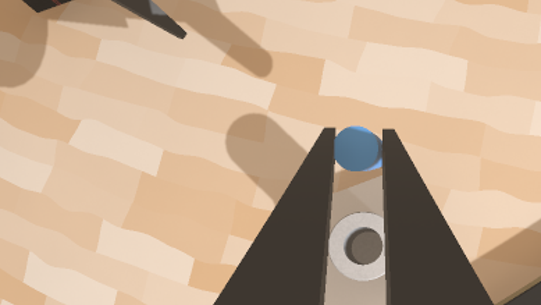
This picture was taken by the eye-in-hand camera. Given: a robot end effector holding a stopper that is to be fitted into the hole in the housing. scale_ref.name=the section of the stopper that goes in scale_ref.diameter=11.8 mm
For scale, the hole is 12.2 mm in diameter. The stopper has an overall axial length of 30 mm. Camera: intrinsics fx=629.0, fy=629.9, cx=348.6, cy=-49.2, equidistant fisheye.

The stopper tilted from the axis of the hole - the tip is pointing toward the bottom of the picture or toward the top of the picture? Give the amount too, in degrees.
7.2 degrees up
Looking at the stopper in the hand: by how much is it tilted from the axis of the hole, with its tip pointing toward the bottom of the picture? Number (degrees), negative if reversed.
-7.2
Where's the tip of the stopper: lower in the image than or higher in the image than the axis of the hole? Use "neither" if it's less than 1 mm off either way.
higher
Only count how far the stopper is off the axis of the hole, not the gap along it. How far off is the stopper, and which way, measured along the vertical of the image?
29.5 mm toward the top
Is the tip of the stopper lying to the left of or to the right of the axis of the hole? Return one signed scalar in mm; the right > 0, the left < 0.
3.2
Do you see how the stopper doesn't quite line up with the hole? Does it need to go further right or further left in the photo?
It needs to go further left.
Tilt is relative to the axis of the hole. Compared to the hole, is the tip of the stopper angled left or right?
Right.
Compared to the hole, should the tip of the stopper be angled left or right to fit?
Left.
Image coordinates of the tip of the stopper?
x=372, y=153
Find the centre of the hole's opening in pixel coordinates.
x=363, y=245
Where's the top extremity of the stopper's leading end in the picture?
x=372, y=138
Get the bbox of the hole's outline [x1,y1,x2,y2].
[343, 226, 382, 265]
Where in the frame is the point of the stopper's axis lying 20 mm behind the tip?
x=361, y=150
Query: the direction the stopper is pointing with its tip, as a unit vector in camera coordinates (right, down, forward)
[0.19, 0.35, 0.92]
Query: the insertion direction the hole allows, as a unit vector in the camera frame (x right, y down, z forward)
[0.09, 0.47, 0.88]
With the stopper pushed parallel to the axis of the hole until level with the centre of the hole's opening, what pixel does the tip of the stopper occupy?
x=372, y=154
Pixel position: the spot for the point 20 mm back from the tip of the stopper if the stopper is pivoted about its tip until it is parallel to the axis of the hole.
x=369, y=141
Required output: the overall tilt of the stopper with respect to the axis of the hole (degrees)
9.4
